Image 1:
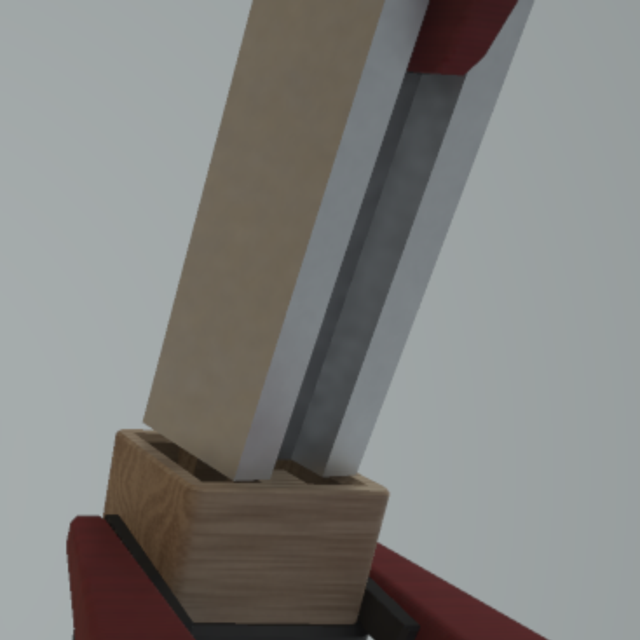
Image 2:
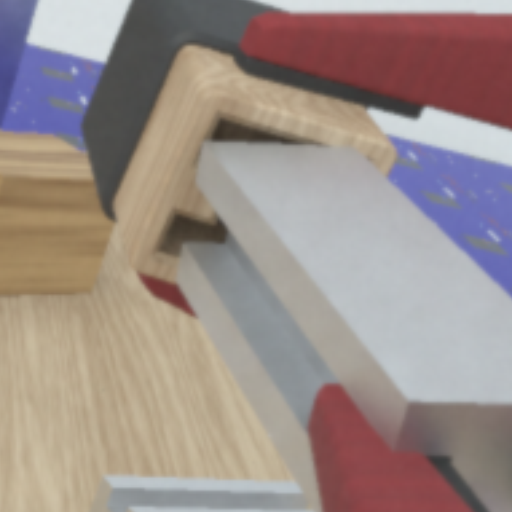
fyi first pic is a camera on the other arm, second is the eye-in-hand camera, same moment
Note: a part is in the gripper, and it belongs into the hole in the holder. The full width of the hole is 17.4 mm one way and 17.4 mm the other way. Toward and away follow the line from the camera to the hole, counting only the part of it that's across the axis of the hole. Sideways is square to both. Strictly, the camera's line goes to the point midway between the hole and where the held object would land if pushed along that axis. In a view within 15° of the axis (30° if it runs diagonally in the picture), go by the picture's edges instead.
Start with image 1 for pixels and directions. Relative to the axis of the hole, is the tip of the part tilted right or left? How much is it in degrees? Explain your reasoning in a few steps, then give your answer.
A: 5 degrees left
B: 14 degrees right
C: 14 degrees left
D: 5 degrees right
Tip at (244, 447)
30 mm back along its center line: (324, 193)
If it were straight, that would be at (297, 189)
The difference has a component of 27.4 px right
At about 10.27 px/mm, that's 27.4 / 10.27 = 2.7 mm
Its back end leans asin(2.7 / 30) = 5° that way, so its tip points left
Answer: A

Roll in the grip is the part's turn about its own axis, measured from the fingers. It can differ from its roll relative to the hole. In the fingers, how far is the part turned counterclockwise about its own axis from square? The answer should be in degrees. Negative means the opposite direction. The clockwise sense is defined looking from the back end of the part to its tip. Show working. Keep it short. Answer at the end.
Across its tip, its midline runs from (184, 449) to (301, 445)
Square in the fingers, that would run from (184, 449) to (301, 445)
So it's rolled about 0°
Answer: 0

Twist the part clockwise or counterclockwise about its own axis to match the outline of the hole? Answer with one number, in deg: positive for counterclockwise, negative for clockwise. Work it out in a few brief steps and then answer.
Across its tip, its midline runs from (184, 449) to (301, 445)
Matched to the hole, that would run from (176, 443) to (311, 452)
So it's rolled about 13° counterclockwise
Answer: -13

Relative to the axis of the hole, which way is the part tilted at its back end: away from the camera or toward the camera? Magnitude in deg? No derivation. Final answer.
toward, 4 degrees
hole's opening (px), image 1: (241, 457)
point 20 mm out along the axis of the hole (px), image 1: (275, 291)
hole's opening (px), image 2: (260, 211)
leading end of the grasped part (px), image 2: (263, 215)
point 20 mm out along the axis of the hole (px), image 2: (301, 292)
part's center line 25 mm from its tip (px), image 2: (345, 319)
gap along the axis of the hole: 1.2 mm
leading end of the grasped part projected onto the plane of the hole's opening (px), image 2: (260, 210)
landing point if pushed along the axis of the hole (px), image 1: (242, 457)

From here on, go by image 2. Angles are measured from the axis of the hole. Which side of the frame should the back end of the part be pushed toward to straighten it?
Left
